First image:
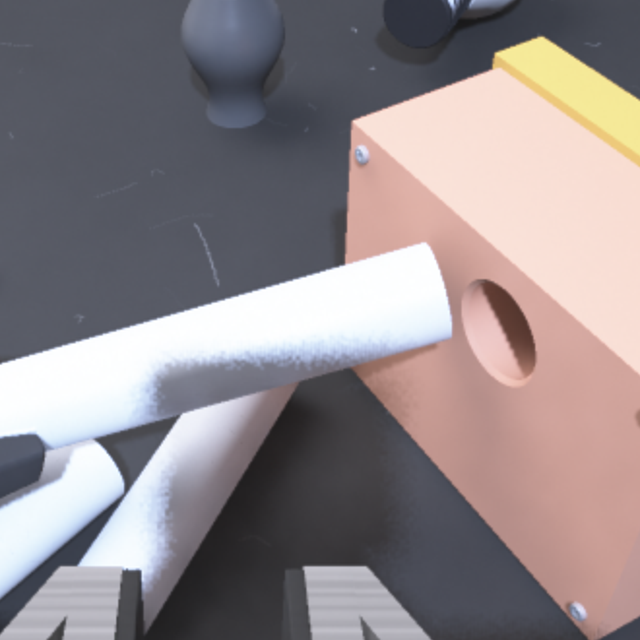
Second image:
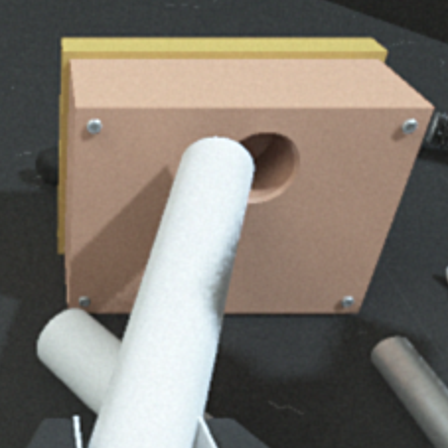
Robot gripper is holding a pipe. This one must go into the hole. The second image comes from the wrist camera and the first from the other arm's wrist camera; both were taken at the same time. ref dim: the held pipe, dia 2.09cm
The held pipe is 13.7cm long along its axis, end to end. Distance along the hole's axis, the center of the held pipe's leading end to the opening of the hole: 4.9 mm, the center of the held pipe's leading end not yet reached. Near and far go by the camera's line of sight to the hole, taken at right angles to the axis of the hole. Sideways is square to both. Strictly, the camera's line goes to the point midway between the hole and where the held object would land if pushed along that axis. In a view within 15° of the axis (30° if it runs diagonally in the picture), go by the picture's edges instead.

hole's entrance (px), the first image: [497, 333]
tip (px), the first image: [436, 291]
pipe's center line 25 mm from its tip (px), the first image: [321, 323]
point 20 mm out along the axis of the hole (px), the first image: [416, 369]
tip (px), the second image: [216, 168]
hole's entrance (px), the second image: [259, 168]
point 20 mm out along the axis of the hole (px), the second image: [278, 202]
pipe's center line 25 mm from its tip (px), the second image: [201, 222]
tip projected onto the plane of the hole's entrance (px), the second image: [212, 160]
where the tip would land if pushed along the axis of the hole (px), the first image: [455, 283]
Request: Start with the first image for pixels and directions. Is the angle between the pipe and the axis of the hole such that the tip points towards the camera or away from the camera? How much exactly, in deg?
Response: 20° towards
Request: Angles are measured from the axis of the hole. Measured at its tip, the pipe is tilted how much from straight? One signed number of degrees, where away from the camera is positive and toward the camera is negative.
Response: -20°
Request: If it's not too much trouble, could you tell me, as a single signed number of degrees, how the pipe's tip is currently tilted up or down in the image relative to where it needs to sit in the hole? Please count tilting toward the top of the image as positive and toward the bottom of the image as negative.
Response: -8°
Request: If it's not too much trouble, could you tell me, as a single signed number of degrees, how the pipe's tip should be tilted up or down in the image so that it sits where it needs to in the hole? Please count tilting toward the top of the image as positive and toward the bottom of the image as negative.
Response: +8°
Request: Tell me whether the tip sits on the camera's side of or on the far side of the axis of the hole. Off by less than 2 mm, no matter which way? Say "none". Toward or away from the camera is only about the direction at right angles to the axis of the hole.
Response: far side
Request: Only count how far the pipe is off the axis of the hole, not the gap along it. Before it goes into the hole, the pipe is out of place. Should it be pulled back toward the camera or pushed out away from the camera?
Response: Pulled back
